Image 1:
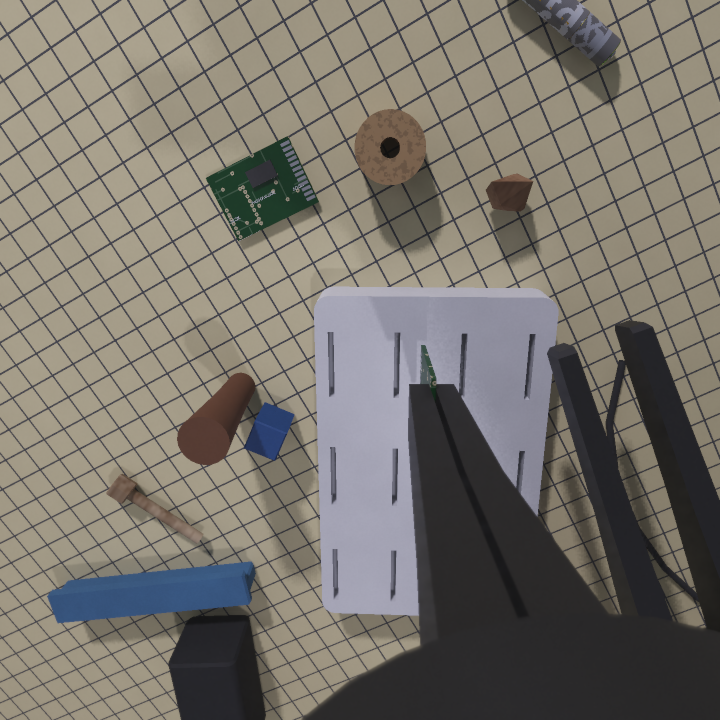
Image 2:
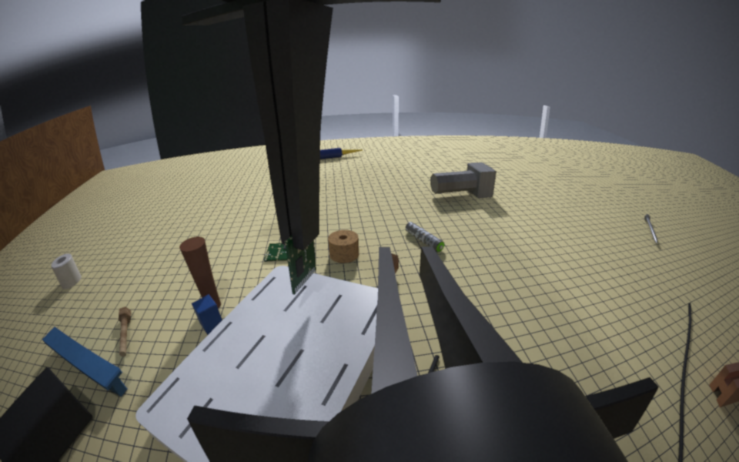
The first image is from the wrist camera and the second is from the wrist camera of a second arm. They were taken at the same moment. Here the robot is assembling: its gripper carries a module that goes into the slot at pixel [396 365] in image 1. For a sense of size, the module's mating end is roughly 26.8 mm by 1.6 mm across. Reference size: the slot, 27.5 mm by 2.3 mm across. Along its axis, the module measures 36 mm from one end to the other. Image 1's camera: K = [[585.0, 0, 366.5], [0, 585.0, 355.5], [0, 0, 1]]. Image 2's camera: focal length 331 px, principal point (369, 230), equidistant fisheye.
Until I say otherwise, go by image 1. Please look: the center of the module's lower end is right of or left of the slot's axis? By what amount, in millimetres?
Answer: right, 9 mm

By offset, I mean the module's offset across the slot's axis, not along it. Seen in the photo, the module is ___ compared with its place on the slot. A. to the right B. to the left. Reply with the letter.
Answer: A

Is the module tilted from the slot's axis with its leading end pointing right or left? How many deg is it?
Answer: left, 2°

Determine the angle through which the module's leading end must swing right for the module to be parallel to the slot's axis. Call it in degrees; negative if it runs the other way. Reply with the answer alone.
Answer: 2

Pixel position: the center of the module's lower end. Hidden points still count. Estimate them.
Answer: (422, 379)

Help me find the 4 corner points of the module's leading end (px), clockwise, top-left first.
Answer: (420, 344), (425, 344), (423, 413), (418, 413)

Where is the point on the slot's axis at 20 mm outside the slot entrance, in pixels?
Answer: (397, 383)

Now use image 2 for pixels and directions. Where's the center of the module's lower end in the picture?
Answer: (304, 281)

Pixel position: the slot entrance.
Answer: (295, 298)

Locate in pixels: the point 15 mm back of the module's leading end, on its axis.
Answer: (302, 261)

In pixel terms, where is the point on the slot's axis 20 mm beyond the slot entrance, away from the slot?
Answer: (291, 273)

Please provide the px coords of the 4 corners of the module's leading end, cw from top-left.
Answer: (314, 269), (316, 270), (294, 295), (292, 294)

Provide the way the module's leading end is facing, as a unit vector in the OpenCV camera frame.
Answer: [-0.02, 0.87, 0.50]

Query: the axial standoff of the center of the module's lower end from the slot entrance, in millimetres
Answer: 16 mm

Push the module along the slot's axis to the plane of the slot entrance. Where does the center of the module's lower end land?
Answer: (308, 301)

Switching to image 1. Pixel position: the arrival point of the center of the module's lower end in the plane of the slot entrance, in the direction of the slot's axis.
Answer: (420, 365)
